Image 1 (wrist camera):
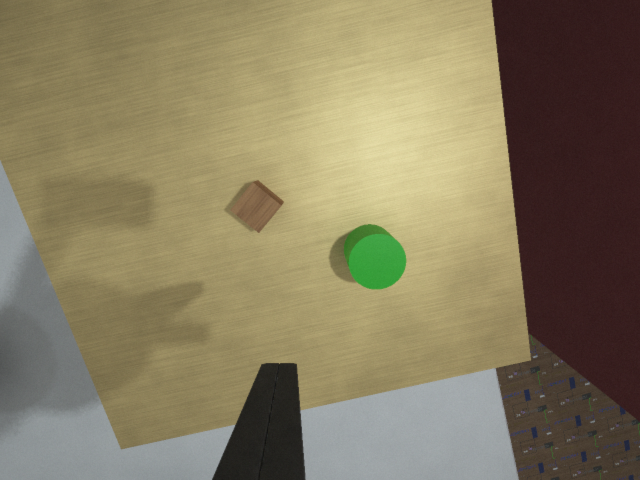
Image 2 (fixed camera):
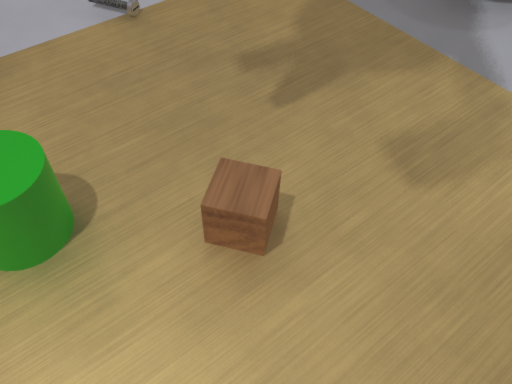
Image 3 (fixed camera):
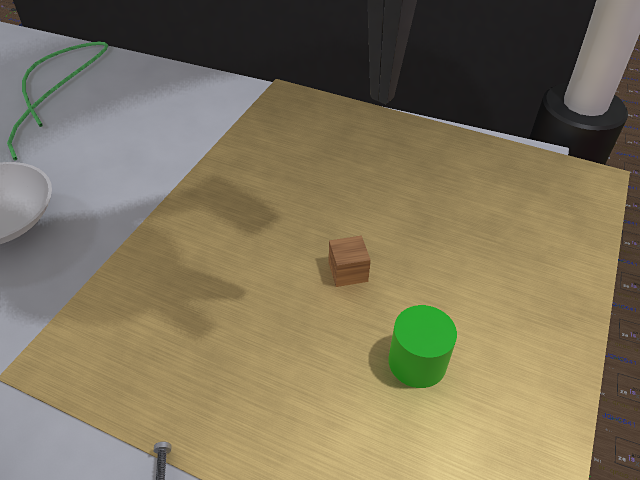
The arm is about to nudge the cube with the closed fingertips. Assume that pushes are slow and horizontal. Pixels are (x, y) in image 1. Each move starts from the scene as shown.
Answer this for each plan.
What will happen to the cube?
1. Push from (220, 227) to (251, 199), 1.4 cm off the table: It slides, and turns clockwise by about 35° (seen from above).
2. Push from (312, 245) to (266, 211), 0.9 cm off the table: It slides along with almost no turn.
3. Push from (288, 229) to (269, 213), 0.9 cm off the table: It slides along with almost no turn.
